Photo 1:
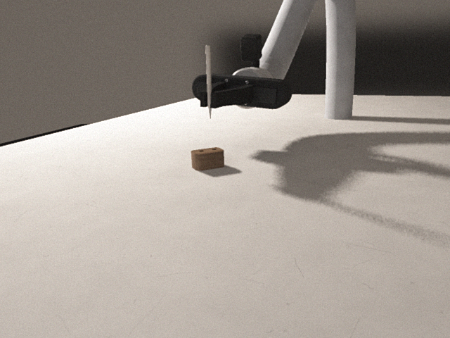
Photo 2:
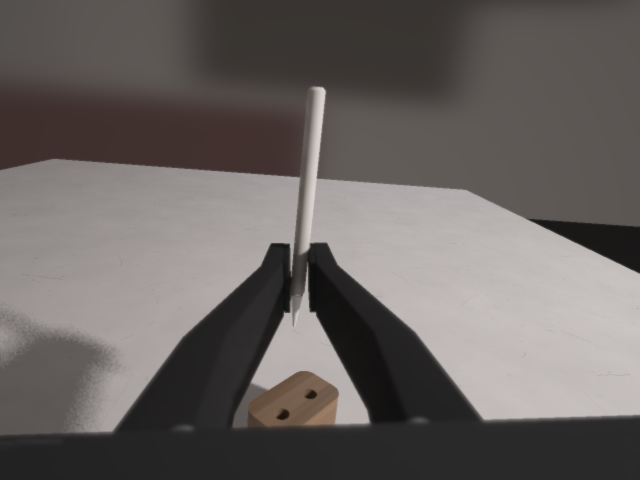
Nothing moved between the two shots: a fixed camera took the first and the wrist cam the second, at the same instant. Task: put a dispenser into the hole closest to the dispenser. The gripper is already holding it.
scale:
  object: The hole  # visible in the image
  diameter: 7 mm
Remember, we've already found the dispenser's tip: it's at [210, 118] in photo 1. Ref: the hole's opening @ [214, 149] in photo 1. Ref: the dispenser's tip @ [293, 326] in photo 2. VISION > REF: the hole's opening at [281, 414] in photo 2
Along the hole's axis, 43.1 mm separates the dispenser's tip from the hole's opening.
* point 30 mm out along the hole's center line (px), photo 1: [213, 128]
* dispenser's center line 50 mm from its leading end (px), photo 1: [209, 80]
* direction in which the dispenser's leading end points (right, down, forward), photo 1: [0.02, 0.97, 0.24]
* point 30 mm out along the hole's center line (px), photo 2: [285, 357]
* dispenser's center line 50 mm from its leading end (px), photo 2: [304, 213]
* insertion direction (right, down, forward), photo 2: [-0.08, 0.94, 0.33]
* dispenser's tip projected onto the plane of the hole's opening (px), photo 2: [287, 408]
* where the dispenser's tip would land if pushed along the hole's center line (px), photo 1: [211, 149]
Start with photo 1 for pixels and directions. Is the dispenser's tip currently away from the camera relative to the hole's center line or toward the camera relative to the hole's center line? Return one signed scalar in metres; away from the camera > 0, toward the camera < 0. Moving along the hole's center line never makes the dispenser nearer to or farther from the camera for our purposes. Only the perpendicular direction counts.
-0.002
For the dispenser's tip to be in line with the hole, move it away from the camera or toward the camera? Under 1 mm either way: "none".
away
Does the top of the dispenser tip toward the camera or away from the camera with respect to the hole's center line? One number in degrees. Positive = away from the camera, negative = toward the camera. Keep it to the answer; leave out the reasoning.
3
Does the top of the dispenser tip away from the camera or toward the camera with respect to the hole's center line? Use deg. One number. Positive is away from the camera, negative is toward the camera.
3
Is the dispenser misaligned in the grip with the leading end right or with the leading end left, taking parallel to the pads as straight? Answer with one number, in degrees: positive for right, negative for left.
6
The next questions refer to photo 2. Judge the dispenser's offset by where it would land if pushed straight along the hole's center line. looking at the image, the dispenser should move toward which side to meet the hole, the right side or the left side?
the left side
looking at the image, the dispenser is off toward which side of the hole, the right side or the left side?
the right side
